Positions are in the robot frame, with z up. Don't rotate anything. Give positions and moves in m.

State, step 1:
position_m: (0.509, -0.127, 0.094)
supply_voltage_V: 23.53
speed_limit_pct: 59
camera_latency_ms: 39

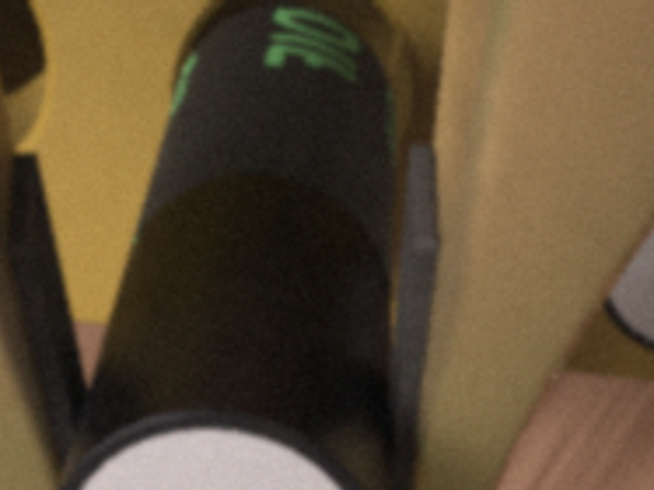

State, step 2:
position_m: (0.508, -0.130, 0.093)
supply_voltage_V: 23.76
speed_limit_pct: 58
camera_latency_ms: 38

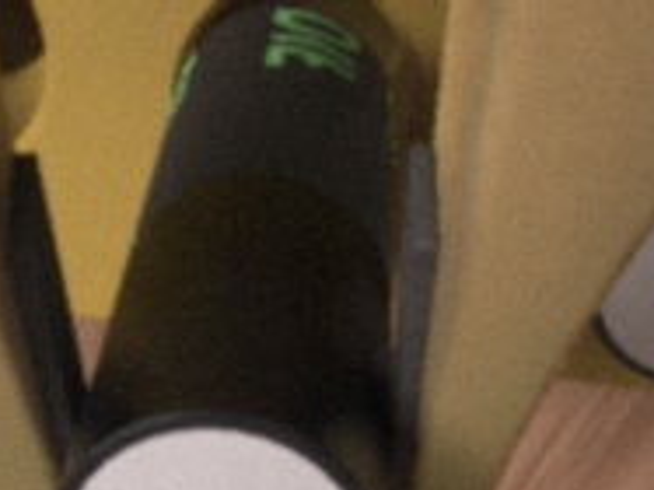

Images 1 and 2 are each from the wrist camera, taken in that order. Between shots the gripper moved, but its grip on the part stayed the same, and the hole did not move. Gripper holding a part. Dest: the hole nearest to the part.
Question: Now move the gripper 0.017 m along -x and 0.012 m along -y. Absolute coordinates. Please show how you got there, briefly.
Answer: Now at (0.508, -0.130, 0.093)
Move by (-0.017, -0.012, 0.000)
x: 0.508 - 0.017 = 0.491
y: -0.130 - 0.012 = -0.142
z: 0.093 + 0.000 = 0.093
Answer: (0.491, -0.142, 0.093)
